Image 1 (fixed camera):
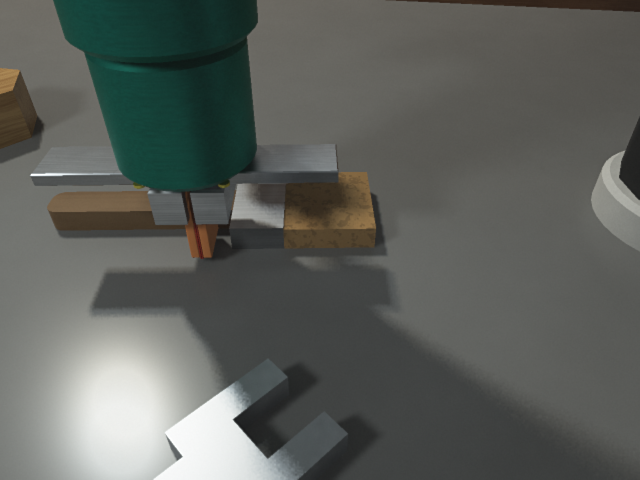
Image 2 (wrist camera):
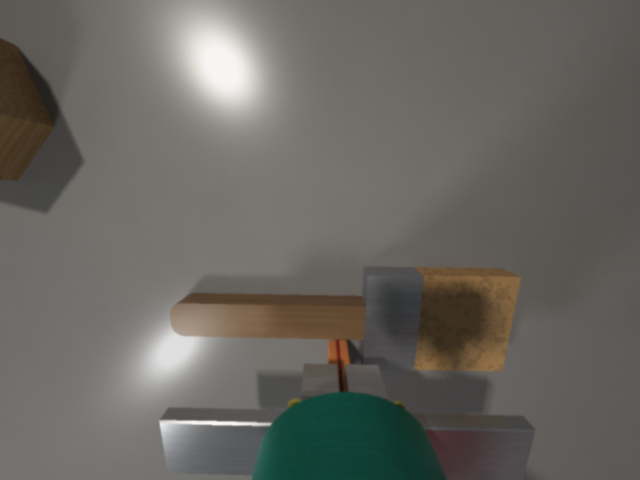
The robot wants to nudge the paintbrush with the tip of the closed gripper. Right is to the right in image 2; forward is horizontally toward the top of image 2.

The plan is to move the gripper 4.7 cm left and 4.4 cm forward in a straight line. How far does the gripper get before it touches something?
About 0.9 cm
